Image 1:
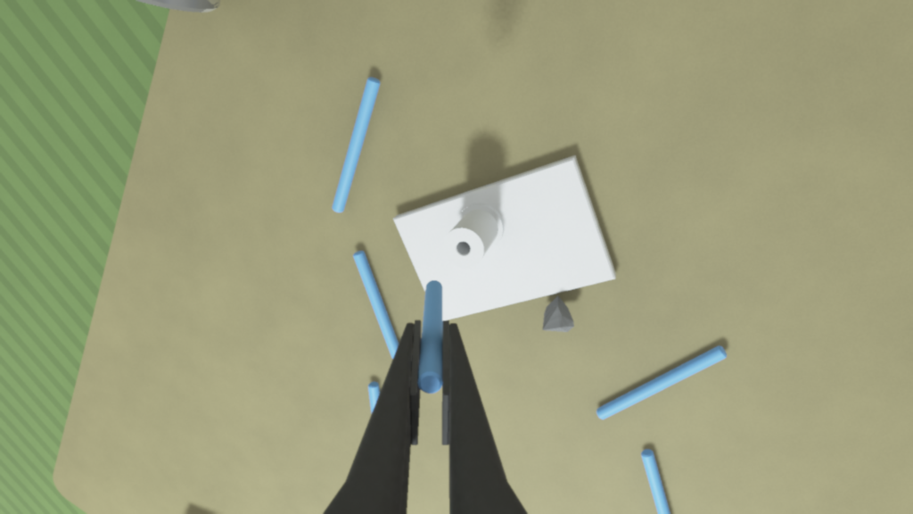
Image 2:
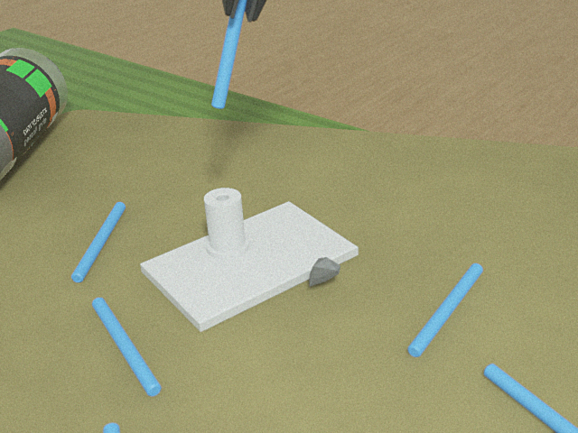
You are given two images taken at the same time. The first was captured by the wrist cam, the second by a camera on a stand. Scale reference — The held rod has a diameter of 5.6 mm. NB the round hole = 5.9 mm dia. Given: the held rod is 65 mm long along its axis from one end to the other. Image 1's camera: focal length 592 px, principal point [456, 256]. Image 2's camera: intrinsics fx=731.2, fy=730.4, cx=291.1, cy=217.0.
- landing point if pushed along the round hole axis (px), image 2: [227, 193]
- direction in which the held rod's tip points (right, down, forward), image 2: [-0.23, 0.90, 0.37]
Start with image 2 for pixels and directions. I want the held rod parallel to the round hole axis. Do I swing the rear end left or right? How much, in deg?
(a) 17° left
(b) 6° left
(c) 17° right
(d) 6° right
a
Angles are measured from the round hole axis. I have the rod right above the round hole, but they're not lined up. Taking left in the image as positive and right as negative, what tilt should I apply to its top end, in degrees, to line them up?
17°
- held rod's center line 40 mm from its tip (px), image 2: [237, 13]
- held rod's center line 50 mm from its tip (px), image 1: [431, 354]
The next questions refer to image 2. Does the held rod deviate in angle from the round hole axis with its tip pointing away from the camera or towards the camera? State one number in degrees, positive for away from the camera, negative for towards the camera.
-8
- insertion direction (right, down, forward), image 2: [0.05, 0.84, 0.53]
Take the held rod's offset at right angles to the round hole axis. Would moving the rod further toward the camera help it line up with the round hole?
Yes
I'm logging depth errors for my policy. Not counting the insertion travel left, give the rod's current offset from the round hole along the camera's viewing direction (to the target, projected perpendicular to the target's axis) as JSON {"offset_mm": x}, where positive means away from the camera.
{"offset_mm": 3}
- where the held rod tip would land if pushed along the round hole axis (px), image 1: [469, 242]
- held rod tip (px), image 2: [217, 107]
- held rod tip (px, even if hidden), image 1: [434, 287]
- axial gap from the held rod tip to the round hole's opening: 43 mm
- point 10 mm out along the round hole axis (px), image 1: [455, 257]
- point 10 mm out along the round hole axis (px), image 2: [220, 178]
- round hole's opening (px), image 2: [222, 197]
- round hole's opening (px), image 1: [463, 248]
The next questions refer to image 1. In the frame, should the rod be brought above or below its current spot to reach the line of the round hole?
Below
